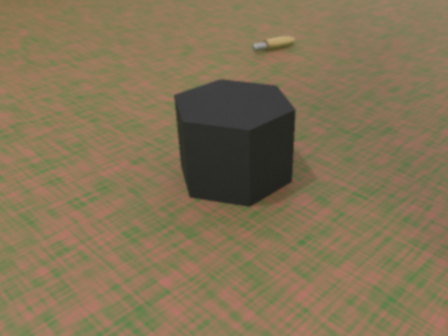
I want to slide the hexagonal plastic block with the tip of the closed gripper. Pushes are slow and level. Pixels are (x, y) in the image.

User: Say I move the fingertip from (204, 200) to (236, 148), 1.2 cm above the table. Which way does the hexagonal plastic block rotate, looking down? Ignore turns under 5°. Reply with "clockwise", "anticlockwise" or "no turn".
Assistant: no turn
